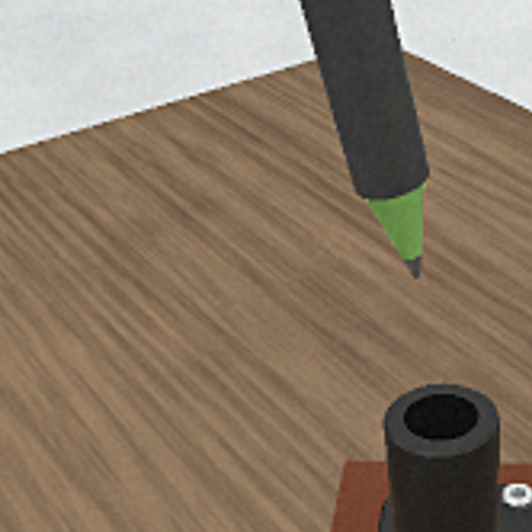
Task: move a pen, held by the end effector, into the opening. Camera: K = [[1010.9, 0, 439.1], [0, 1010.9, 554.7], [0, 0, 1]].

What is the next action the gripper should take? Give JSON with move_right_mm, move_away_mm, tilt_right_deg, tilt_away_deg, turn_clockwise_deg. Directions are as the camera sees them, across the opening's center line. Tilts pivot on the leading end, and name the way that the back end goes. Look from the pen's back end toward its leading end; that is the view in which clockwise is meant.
{"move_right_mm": 1.9, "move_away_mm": 0.7, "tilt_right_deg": 10, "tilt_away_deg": 2, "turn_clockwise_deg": 0}
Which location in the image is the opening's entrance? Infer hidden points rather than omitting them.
[441, 416]
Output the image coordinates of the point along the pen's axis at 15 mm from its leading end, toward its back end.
[382, 143]
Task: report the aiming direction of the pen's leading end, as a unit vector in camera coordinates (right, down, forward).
[0.20, 0.65, 0.74]
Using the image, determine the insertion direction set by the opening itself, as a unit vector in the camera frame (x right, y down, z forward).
[0.04, 0.69, 0.72]
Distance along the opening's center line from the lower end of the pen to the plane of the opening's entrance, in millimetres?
20 mm
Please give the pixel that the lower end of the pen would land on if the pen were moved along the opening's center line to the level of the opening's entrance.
[425, 421]
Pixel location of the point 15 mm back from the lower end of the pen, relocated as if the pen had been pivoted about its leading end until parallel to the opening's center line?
[408, 136]
